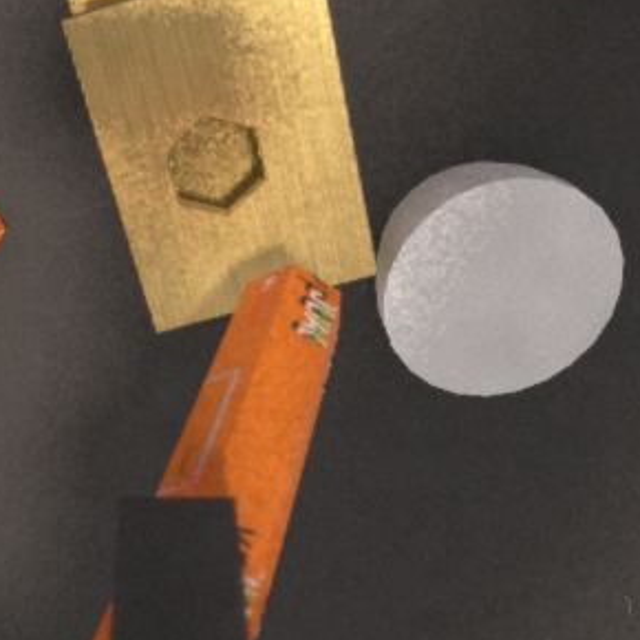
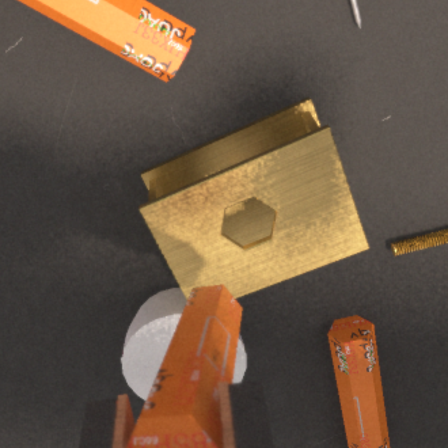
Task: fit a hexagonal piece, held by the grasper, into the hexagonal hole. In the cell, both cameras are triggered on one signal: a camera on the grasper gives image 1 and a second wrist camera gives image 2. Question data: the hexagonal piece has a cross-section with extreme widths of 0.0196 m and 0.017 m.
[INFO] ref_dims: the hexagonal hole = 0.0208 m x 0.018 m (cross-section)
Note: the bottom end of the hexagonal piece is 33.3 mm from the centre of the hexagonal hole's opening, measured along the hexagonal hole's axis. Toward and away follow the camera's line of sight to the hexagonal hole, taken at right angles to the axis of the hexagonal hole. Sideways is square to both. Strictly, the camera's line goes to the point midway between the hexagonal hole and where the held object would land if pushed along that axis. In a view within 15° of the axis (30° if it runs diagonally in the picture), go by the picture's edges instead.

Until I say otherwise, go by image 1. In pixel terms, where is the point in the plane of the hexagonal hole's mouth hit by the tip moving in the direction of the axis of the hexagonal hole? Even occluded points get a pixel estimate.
(268, 245)

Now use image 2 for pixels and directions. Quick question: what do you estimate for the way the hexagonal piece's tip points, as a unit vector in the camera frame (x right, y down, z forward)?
[0.19, -0.29, 0.94]

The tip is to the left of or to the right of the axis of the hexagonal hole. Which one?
left

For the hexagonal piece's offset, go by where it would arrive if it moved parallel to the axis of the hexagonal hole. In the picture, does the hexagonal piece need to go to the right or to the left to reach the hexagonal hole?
It needs to go to the right.

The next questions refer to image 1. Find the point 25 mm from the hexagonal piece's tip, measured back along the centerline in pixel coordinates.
(265, 387)

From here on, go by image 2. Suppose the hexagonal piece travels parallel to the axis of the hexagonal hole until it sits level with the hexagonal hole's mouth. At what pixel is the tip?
(205, 259)

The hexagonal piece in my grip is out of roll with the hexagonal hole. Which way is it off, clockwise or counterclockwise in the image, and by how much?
Clockwise, by 14°.

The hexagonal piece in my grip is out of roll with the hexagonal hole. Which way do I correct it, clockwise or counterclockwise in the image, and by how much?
Counterclockwise, by 14°.

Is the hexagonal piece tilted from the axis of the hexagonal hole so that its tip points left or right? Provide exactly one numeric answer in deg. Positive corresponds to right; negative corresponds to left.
6

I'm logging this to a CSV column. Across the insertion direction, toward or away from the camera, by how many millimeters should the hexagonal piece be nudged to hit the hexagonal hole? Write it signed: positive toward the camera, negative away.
10

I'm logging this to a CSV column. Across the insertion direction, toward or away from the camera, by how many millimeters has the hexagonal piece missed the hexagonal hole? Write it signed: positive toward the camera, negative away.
-10

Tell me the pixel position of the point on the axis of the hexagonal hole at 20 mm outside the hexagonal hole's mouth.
(256, 252)

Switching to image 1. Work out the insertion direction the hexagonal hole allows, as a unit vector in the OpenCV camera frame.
[0.00, -0.50, 0.86]

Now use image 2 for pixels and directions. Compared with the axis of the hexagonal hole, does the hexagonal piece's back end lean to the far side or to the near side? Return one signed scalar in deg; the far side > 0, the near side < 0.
-18

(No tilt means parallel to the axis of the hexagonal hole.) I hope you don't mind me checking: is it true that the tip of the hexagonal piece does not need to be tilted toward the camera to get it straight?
No

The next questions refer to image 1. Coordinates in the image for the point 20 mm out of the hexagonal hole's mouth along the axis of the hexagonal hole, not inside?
(226, 199)

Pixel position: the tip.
(292, 310)

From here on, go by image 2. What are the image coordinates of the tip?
(211, 311)

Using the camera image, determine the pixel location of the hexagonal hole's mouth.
(249, 224)

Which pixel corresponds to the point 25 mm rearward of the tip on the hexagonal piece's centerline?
(204, 338)

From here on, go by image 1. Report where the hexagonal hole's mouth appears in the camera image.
(217, 167)

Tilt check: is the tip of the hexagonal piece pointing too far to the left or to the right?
right

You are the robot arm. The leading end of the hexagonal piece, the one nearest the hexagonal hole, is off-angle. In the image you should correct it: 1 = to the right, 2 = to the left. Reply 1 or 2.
2
